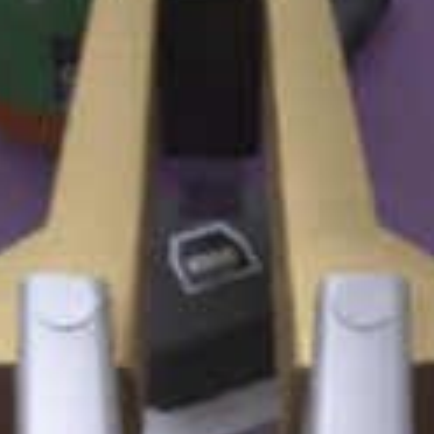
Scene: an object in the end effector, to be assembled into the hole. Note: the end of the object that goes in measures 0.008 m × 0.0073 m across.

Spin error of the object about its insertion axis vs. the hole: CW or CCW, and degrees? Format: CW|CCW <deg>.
CW 23
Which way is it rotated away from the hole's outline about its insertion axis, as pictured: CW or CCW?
CW
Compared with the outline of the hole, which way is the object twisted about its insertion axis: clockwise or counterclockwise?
It's twisted clockwise.
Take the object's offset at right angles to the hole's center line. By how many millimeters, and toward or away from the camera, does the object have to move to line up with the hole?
3.0 mm toward the camera.
